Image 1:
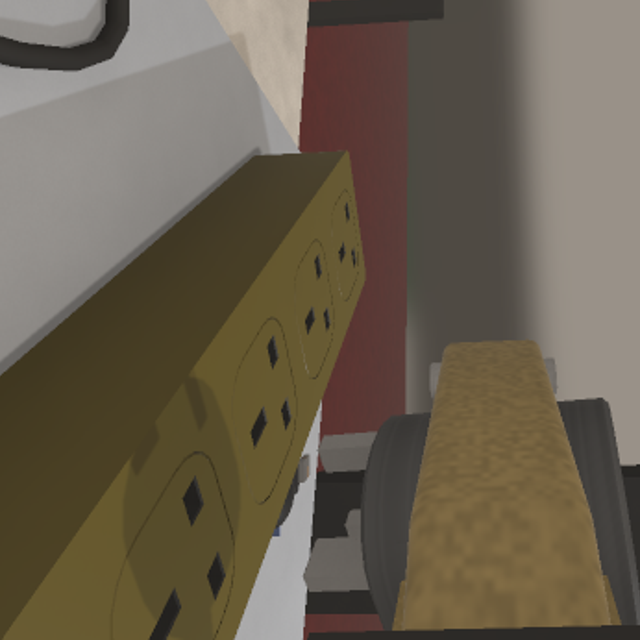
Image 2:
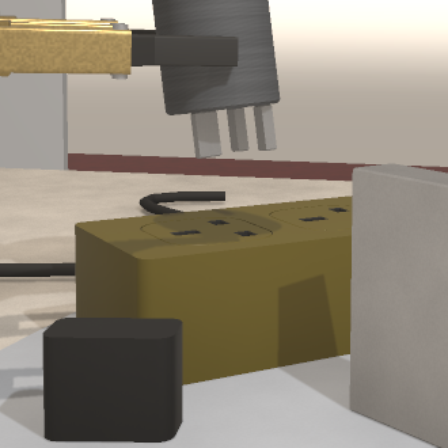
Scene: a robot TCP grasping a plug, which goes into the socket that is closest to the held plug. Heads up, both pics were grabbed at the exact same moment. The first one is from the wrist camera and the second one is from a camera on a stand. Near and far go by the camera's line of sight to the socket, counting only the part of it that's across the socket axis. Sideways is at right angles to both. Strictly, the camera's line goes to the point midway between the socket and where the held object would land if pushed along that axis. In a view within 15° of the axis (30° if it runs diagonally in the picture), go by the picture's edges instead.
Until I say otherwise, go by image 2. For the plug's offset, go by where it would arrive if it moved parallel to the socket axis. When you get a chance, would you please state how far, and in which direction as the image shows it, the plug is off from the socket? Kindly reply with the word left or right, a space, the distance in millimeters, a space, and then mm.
right 7.7 mm
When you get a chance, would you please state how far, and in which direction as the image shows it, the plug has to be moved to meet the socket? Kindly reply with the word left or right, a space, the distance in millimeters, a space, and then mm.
left 7.7 mm
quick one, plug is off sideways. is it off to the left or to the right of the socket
to the right
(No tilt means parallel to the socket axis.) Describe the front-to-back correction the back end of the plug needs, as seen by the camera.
Leaning toward the camera
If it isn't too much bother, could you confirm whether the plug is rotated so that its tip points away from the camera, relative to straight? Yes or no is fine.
No
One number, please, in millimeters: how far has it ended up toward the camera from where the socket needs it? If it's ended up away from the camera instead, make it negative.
-6.0 mm
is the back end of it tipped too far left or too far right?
left
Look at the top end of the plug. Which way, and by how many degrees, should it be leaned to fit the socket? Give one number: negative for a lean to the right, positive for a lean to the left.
-7°
